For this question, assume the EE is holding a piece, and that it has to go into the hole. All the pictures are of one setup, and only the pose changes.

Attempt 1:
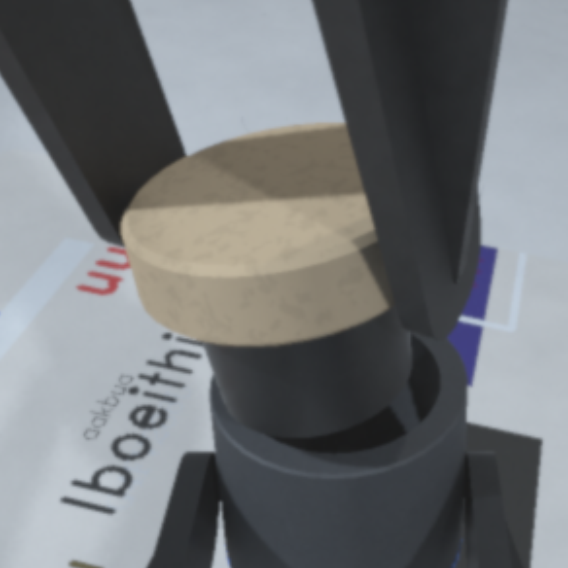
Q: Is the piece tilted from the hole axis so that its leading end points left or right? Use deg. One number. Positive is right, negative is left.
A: 7.4

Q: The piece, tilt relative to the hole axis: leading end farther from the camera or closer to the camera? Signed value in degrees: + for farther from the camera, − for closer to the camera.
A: -5.0
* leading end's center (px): (317, 373)

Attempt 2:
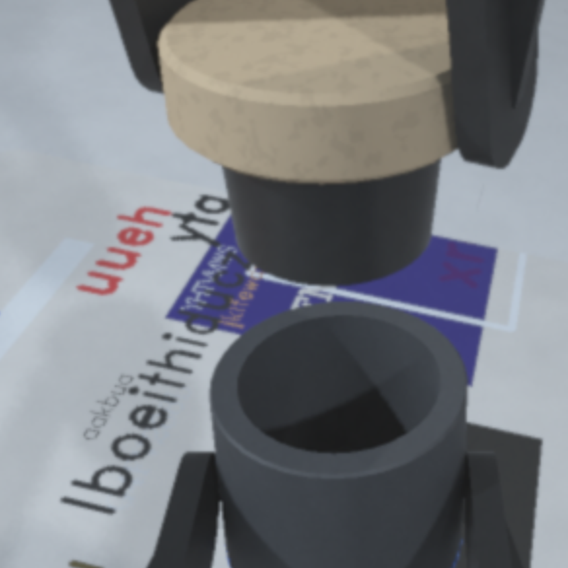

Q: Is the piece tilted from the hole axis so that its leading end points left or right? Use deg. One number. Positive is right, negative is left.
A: 0.0

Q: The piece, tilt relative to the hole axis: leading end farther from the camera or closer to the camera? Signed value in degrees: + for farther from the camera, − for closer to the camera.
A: 0.0
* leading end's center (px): (334, 228)

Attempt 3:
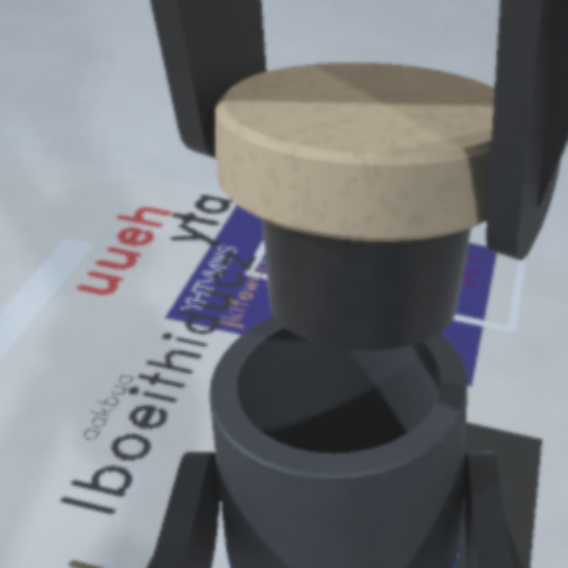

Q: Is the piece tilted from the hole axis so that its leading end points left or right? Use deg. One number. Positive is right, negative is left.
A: -3.2

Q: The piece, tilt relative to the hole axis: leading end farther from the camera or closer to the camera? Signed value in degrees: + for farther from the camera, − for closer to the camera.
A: -8.4
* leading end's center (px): (363, 300)

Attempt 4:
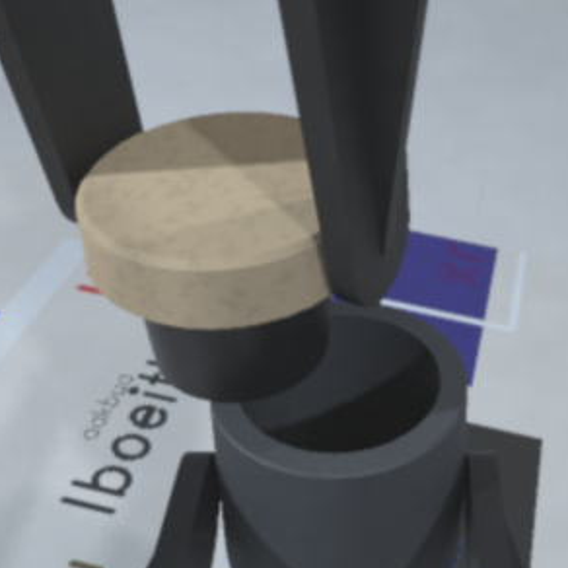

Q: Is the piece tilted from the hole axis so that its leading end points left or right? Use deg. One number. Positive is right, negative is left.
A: 0.7

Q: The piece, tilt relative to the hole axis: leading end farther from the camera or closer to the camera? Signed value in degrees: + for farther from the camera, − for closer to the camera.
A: 1.2
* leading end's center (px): (242, 341)
